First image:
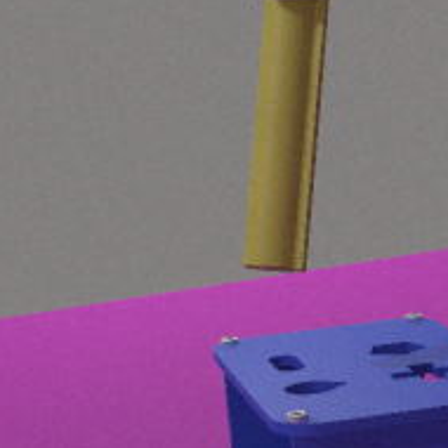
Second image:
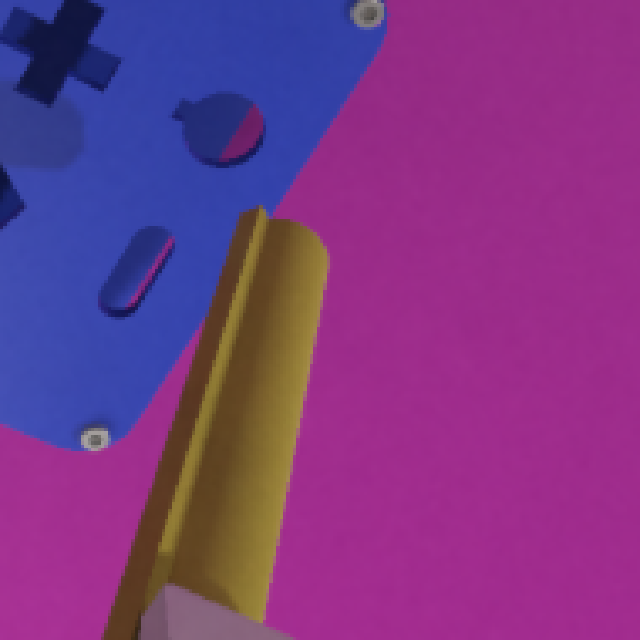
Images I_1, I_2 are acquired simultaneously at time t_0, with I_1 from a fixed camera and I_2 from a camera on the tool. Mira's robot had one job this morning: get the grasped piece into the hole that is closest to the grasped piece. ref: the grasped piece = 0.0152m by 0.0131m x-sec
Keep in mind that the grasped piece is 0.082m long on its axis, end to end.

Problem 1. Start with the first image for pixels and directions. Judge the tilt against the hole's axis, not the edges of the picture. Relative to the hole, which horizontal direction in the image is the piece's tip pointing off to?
Left

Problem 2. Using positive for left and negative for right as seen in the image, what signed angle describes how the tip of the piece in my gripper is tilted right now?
10.1°

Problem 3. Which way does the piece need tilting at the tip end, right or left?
Right

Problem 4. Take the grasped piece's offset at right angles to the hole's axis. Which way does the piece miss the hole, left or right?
left

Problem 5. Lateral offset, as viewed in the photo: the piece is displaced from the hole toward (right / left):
Left

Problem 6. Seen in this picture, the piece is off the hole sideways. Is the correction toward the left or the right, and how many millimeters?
Toward the right, 7.4 mm

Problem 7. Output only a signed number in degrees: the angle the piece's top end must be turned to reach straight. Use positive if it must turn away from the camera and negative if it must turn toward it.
-13.3
